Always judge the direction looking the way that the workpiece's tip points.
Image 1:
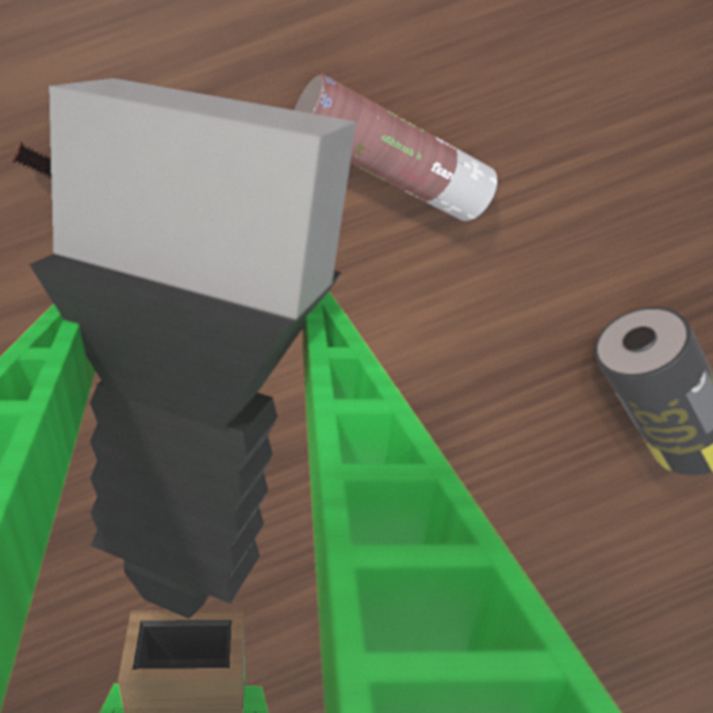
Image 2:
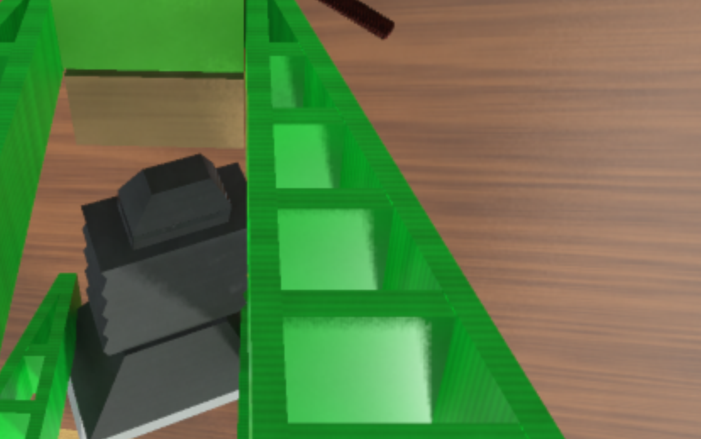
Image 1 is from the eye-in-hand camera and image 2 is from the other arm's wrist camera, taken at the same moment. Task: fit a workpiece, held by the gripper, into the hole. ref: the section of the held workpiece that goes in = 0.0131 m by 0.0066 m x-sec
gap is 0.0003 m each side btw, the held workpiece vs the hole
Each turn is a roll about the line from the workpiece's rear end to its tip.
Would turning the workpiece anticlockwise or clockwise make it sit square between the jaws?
Anticlockwise
